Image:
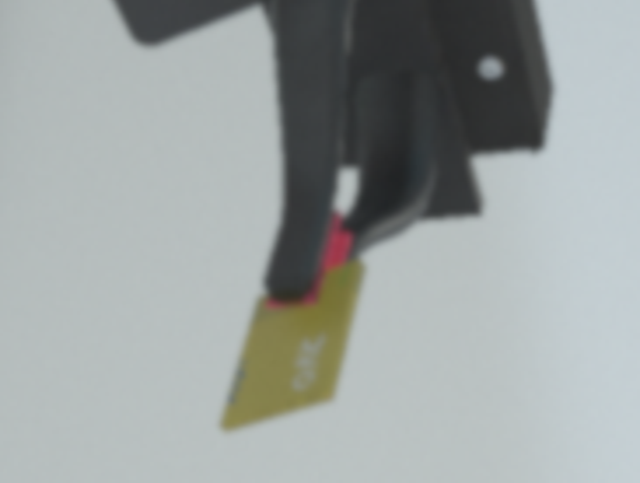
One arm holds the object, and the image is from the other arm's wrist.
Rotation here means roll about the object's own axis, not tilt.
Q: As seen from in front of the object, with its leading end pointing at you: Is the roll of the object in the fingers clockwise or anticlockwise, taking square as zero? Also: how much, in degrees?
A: 17.4 degrees anticlockwise
